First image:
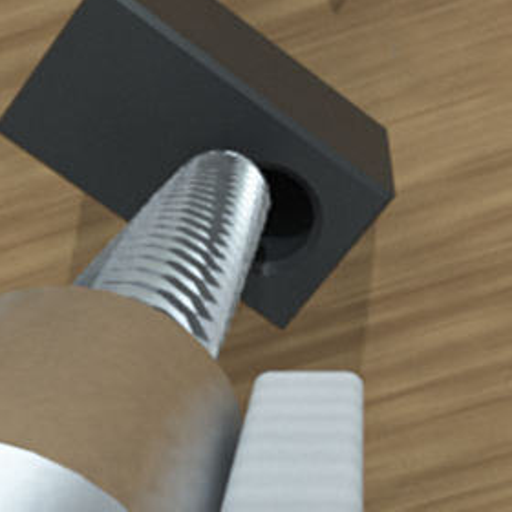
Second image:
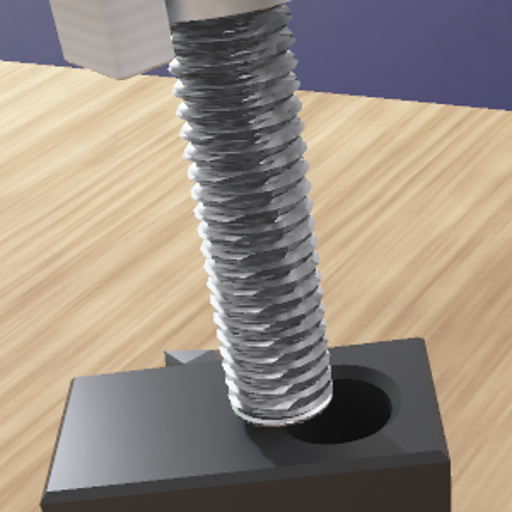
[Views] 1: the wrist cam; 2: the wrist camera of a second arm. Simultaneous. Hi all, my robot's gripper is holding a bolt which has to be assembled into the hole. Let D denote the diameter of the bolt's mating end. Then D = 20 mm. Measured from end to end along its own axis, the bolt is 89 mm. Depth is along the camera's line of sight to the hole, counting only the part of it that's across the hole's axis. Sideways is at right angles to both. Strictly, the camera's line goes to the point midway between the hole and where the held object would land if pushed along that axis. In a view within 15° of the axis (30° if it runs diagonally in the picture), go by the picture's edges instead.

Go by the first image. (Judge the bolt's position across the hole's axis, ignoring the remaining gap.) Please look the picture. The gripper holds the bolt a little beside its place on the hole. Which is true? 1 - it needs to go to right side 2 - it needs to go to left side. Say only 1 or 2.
1

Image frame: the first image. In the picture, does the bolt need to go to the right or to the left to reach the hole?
It needs to go to the right.

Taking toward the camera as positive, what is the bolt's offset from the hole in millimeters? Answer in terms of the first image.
1.7 mm

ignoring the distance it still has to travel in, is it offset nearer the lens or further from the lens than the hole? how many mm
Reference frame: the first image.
nearer the lens, 1.7 mm

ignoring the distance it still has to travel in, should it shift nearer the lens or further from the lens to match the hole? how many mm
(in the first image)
further from the lens, 1.7 mm

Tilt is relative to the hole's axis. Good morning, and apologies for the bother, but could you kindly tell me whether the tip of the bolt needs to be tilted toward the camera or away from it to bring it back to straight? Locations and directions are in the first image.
Toward
